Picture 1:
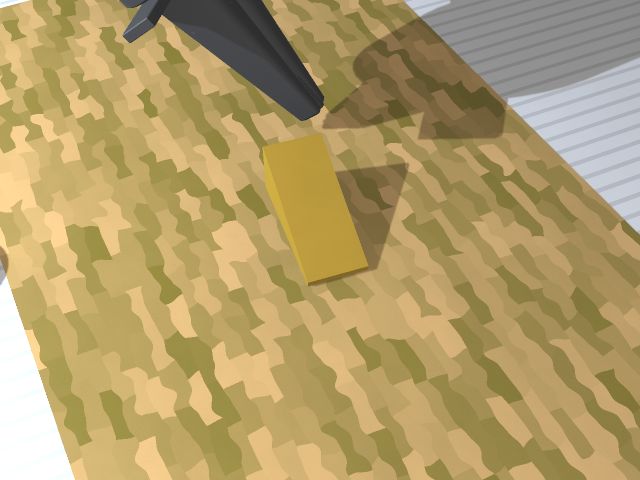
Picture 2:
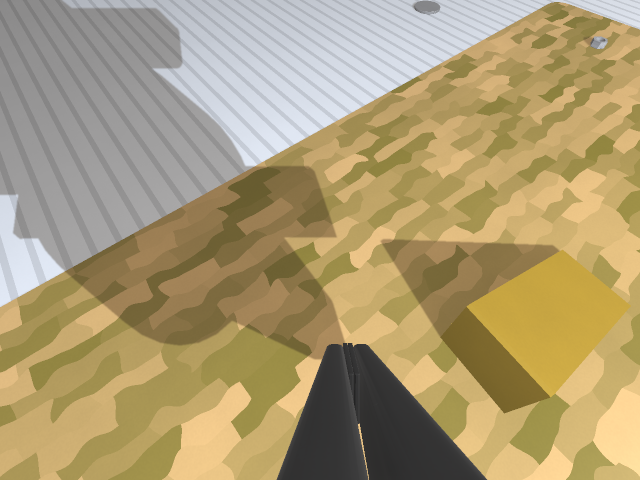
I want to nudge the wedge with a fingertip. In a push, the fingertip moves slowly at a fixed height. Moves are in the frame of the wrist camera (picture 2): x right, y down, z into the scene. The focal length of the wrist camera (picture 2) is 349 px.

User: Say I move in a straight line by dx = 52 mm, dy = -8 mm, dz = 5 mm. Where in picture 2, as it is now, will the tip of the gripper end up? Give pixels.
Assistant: (479, 338)

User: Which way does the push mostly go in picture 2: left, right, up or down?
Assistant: right

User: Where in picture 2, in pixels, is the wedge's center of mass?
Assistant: (531, 326)

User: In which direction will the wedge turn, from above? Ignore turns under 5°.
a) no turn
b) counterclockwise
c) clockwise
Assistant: a
